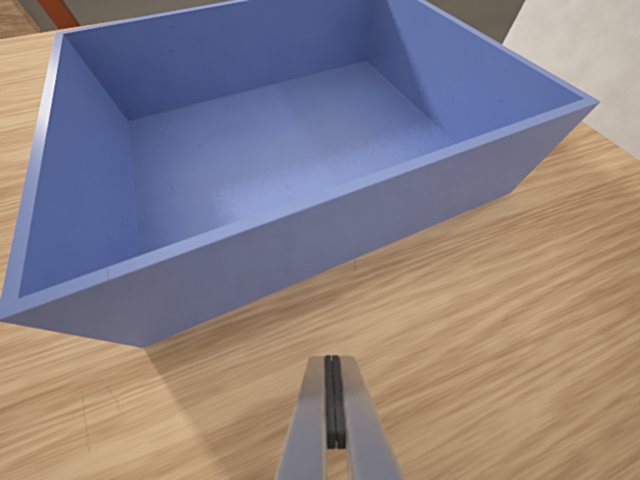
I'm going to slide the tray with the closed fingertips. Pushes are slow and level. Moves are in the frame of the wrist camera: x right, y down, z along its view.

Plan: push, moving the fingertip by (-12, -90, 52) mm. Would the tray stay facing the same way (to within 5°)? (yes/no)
yes

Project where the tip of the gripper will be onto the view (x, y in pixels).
(305, 159)

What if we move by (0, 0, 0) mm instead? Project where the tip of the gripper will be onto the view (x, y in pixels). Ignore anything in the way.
(331, 361)

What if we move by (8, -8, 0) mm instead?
(352, 337)

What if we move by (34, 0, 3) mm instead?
(420, 356)
